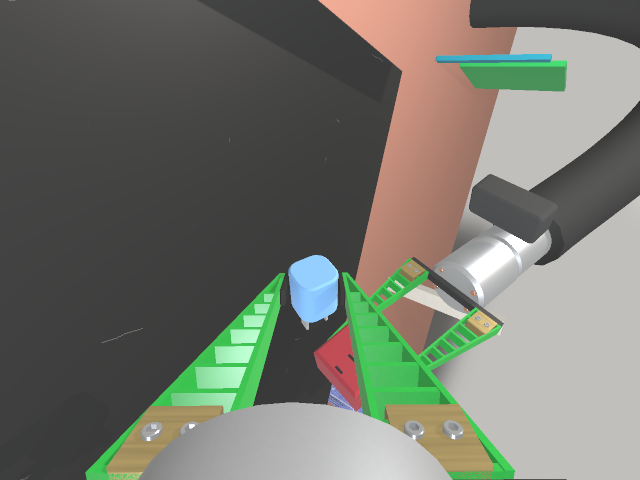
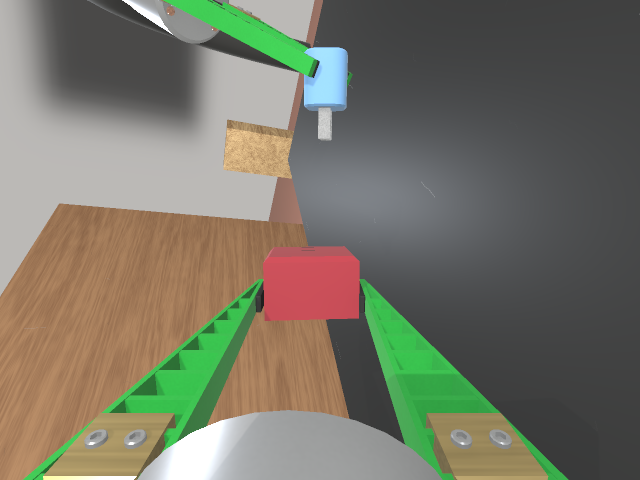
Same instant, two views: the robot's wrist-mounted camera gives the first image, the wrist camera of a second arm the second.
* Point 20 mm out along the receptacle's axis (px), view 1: x=343, y=351
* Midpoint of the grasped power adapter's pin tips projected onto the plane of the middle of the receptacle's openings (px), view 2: x=325, y=245
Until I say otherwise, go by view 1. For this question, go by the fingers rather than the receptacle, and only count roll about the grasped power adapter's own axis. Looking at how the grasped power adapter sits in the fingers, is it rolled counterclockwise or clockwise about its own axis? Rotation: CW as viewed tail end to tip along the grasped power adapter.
Counterclockwise
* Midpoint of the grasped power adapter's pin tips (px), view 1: x=314, y=321
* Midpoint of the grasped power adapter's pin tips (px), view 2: x=325, y=139
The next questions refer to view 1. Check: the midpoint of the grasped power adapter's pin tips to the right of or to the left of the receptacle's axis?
Left
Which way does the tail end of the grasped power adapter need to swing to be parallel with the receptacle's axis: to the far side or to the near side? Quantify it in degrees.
Near side, 4.5°
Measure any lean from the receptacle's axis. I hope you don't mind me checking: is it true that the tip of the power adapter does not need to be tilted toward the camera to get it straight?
Yes
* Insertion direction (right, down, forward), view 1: [0.11, 0.69, 0.72]
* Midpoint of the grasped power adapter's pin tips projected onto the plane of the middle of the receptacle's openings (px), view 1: x=324, y=363
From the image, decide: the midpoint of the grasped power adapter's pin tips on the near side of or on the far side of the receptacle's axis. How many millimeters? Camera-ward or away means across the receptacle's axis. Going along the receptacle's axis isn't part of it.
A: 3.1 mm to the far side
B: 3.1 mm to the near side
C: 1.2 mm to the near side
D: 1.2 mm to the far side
A
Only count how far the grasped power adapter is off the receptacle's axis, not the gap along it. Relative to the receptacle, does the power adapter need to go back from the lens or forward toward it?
Forward toward the lens, 3.1 mm.
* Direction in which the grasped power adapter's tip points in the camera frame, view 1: [0.01, 0.76, 0.66]
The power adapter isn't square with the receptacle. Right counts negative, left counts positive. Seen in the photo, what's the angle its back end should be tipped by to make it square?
6.3°
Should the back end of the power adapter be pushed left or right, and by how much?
Left, 6.3°
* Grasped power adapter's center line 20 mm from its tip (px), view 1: x=314, y=299
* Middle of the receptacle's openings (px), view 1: x=345, y=363
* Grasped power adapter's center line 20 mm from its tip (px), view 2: x=325, y=100
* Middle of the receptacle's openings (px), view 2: x=307, y=248
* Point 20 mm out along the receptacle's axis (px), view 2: x=307, y=211
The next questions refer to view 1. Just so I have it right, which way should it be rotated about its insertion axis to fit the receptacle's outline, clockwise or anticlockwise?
Anticlockwise
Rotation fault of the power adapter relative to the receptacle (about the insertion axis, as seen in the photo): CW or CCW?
CW
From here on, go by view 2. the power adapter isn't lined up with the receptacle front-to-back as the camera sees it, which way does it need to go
forward, toward the camera
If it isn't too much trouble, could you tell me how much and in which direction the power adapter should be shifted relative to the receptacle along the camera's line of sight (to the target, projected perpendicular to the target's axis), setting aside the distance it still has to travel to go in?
11.2 mm toward the camera
